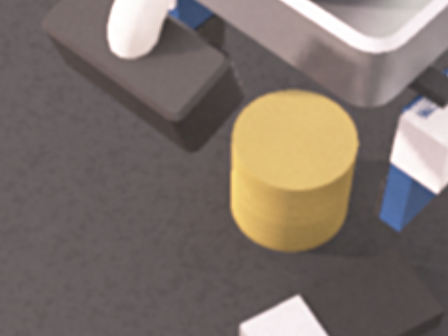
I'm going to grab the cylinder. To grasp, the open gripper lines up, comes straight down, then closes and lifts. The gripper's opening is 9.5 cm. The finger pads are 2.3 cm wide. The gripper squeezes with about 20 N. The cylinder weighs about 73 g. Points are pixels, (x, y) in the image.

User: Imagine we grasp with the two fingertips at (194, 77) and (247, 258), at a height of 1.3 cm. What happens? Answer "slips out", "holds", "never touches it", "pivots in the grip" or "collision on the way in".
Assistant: slips out
